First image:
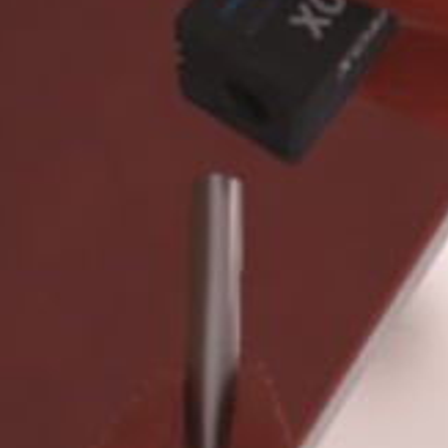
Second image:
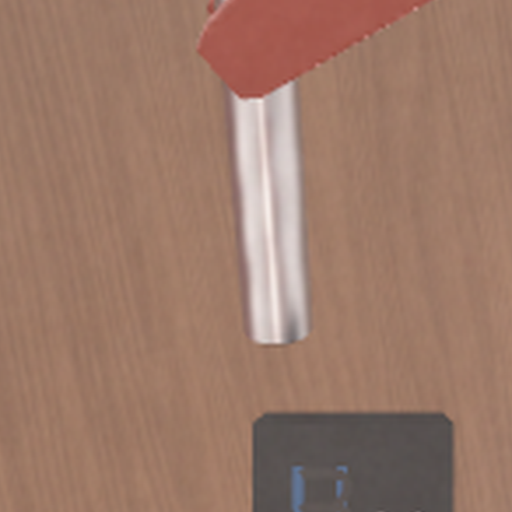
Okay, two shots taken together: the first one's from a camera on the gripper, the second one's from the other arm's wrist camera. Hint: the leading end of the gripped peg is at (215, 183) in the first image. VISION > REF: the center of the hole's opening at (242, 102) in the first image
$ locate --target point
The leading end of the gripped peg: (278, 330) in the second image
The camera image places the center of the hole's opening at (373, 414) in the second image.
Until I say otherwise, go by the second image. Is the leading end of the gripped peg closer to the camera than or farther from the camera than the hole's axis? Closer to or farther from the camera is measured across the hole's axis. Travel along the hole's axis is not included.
closer

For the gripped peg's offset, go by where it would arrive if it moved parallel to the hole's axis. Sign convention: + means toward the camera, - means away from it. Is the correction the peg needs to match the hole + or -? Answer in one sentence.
The correction is -.

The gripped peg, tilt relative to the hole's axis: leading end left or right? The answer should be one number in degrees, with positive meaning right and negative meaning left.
2

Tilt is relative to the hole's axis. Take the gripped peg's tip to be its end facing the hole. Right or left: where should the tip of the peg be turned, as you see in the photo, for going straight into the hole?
left

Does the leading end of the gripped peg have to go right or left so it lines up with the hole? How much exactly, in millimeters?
right, 9.9 mm

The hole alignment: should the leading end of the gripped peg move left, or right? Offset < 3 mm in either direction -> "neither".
right

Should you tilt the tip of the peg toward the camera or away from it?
toward

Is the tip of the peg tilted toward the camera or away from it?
away

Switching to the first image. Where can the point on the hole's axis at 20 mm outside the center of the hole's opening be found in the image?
(158, 210)

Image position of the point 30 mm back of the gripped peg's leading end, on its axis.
(211, 381)

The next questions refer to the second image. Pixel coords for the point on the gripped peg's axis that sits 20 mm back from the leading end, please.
(265, 148)

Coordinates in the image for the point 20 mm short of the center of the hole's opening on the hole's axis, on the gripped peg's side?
(372, 223)

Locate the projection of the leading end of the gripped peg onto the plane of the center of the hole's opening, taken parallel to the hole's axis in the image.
(279, 413)

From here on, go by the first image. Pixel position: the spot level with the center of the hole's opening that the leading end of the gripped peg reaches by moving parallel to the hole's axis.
(249, 138)
